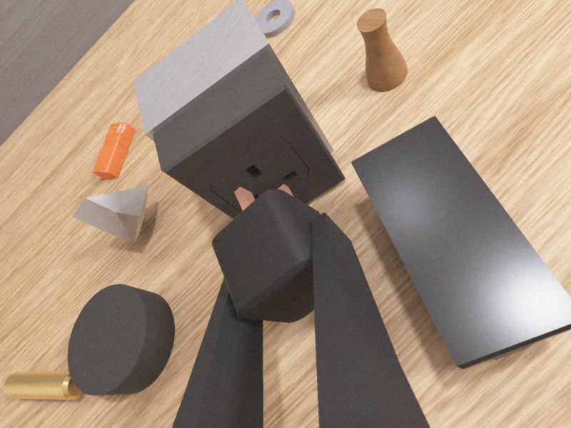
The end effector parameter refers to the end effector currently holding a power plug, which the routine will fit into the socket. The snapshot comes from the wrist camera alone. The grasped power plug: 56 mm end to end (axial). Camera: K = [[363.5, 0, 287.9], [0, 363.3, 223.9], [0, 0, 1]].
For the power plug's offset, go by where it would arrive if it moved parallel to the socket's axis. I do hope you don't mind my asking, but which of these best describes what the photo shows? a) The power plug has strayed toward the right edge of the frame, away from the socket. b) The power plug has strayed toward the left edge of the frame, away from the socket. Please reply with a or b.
b

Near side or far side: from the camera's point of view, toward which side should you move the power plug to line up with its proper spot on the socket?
Near side

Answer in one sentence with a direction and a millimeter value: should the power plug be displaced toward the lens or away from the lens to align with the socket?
It should be displaced 4.6 mm toward the lens.

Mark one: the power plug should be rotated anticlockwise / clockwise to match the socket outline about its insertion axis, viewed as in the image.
clockwise

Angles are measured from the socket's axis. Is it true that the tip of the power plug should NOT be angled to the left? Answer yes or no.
yes

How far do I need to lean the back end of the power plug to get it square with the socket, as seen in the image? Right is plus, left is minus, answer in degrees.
-4°

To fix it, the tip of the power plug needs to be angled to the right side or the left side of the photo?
It needs to be angled to the right side.
